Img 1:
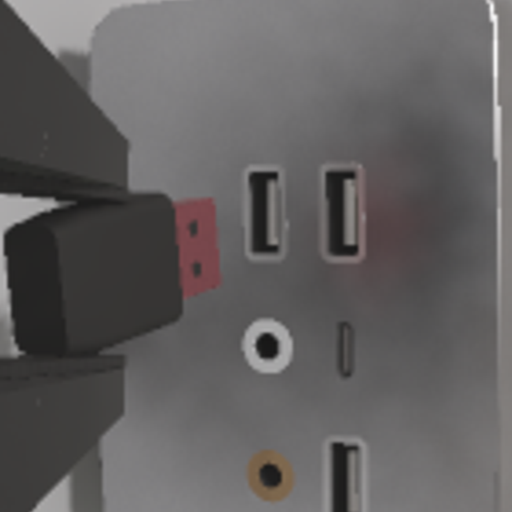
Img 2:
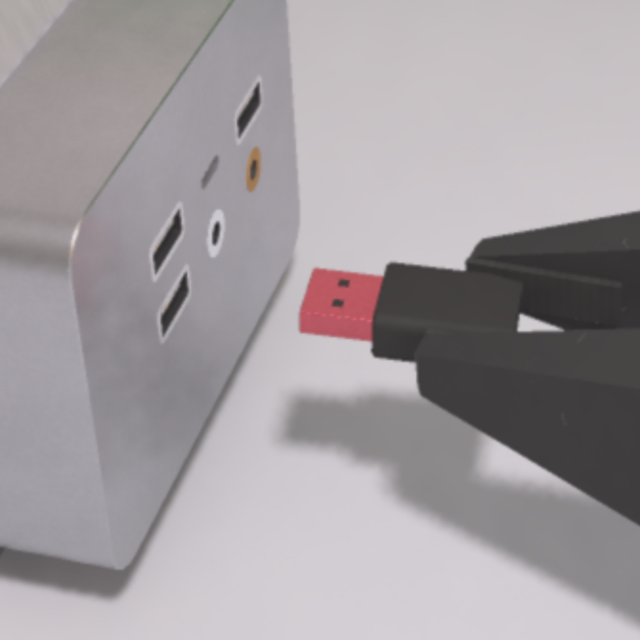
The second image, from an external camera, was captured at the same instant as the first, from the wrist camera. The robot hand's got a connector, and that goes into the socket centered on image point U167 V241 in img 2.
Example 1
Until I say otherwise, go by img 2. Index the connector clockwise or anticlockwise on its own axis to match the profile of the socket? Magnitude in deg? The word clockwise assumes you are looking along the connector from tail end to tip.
0.0°
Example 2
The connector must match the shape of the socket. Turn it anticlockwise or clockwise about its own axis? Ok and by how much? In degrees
0.0°
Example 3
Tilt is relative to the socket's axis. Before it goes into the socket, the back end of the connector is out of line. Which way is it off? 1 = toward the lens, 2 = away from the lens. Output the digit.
2
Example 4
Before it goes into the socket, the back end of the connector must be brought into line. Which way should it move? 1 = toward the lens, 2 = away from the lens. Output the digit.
1
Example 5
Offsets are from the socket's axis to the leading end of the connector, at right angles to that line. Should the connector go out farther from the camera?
No
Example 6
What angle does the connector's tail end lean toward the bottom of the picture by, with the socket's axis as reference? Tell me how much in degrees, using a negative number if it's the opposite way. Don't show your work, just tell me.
-1.5
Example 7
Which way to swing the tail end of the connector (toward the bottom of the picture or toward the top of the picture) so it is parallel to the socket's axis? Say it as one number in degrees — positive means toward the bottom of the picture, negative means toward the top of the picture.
+1.5
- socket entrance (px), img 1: [342, 212]
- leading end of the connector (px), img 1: [204, 241]
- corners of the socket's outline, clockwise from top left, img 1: [325, 169], [357, 169], [358, 255], [327, 255]
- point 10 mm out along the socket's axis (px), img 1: [312, 214]
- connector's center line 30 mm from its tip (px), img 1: [59, 284]
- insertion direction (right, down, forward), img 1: [0.48, -0.09, 0.87]
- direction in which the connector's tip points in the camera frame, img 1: [0.52, -0.20, 0.83]
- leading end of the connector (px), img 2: [306, 299]
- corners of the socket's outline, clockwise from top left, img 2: [179, 206], [182, 231], [154, 276], [151, 251]
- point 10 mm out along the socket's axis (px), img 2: [226, 249]
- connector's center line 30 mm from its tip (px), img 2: [490, 322]
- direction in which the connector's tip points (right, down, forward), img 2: [-0.98, -0.11, 0.14]
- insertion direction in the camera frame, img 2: [-0.96, -0.13, 0.26]
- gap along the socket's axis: 21.8 mm
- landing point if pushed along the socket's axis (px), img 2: [179, 280]
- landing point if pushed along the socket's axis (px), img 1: [279, 233]
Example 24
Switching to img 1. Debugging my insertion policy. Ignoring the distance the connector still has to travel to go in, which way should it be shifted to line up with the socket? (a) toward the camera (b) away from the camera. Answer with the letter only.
a
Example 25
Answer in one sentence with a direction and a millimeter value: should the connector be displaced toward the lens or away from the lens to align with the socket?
It should be displaced 10.5 mm toward the lens.
